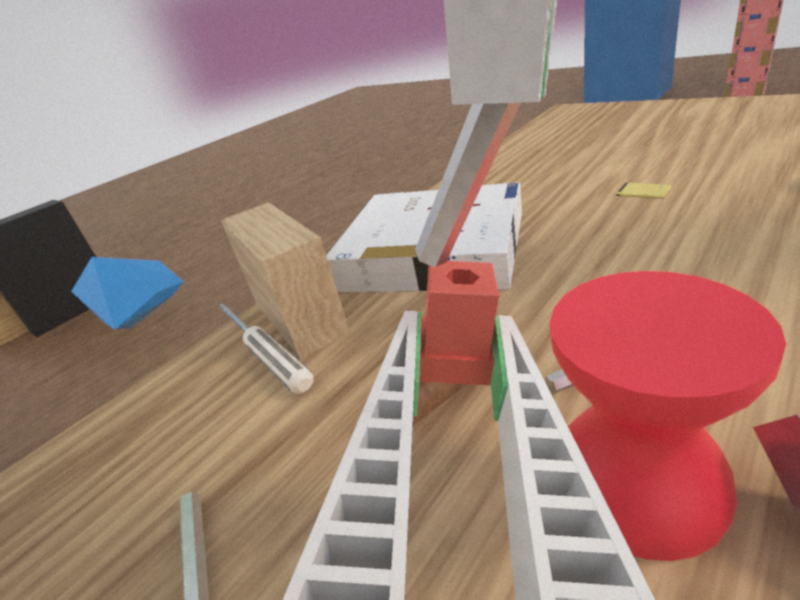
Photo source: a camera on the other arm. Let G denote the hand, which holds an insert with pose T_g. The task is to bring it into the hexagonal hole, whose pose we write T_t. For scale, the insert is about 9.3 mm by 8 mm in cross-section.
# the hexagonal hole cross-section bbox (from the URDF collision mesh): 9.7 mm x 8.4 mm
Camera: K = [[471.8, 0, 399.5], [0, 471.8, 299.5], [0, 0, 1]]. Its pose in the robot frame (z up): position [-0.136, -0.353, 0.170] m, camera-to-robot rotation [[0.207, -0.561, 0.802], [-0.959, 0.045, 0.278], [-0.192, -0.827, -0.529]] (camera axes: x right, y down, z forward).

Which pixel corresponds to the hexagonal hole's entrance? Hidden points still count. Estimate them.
(462, 276)
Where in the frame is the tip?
(430, 257)
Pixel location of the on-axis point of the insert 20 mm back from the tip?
(456, 195)
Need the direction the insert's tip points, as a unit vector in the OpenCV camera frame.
[-0.28, 0.68, 0.68]
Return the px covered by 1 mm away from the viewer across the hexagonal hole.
1.8
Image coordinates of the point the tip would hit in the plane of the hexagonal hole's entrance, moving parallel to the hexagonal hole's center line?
(428, 279)
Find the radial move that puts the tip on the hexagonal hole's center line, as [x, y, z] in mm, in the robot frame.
[4.1, -8.8, -2.0]
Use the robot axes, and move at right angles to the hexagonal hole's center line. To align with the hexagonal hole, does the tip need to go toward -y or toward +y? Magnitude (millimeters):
8.8 mm -y
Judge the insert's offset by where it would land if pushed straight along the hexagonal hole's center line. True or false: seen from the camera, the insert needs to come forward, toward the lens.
False
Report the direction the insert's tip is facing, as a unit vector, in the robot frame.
[0.10, 0.48, -0.87]
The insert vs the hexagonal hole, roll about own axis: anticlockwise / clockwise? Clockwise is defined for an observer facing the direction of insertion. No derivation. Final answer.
clockwise
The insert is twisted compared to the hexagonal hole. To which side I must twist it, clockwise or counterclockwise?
Counterclockwise
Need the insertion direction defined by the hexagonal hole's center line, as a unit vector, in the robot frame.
[-0.01, 0.22, -0.98]
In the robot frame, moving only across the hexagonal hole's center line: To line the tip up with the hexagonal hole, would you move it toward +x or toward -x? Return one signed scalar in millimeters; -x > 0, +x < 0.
-4.1
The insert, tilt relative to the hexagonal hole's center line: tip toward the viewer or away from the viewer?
away
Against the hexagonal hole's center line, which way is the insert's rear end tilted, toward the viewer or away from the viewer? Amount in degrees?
8° toward
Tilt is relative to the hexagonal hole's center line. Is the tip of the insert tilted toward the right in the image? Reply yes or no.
no
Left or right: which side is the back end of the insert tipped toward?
Right
